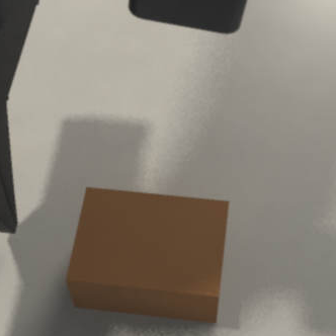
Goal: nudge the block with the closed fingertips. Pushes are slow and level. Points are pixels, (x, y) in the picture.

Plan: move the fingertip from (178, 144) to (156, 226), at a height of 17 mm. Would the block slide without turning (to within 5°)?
Yes.
